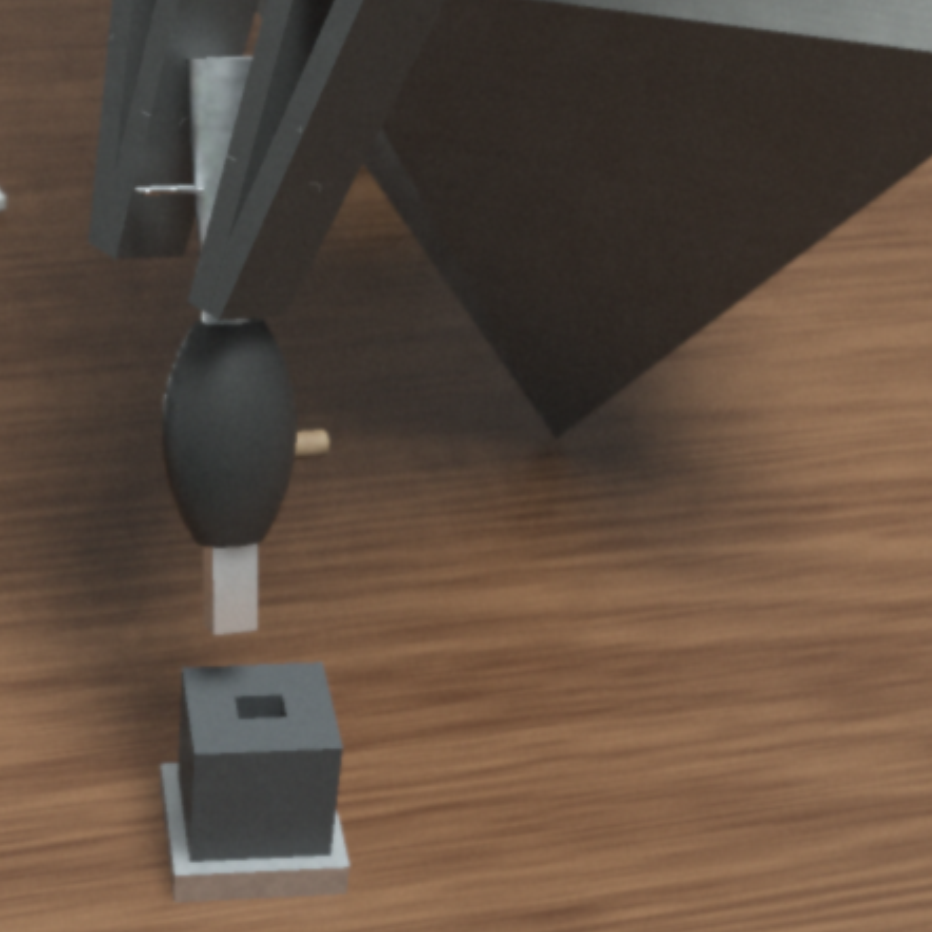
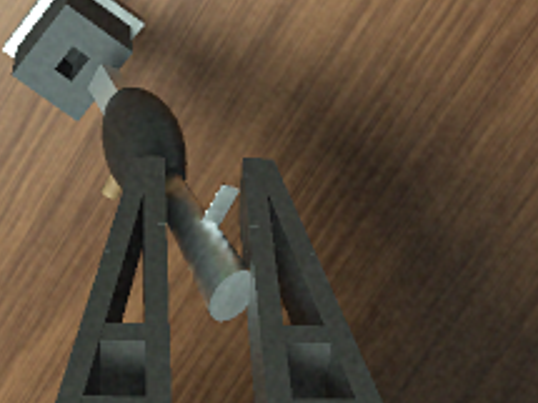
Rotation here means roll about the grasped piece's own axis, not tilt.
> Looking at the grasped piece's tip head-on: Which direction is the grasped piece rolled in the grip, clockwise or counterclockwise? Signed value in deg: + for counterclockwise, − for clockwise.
26
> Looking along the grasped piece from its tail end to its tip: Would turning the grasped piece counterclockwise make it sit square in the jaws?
Yes
